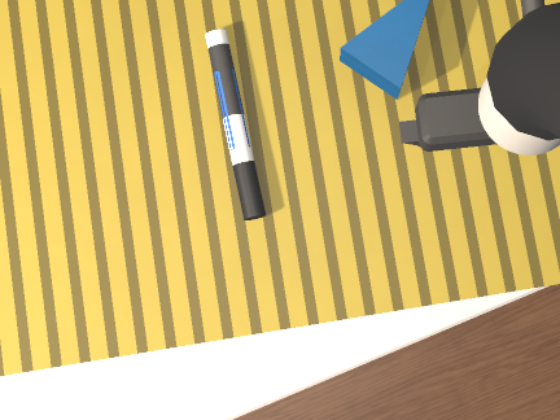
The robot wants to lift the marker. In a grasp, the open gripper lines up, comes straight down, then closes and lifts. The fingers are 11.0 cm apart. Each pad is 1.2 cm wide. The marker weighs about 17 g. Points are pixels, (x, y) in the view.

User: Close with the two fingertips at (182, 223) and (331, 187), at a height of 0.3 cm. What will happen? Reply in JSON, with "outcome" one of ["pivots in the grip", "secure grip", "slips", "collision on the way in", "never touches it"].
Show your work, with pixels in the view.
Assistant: Way in: clear.
The fingers overlap it by 1.3 cm from their tips.
Width at the pads: 1.5 cm
Once gripped, the pads press on it head-on.
Weight: about 17 g
Center of mass: (235, 124), 6.1 cm horizontally from the middle of where it's gripped
The pads can hold that.
Answer: {"outcome": "secure grip"}
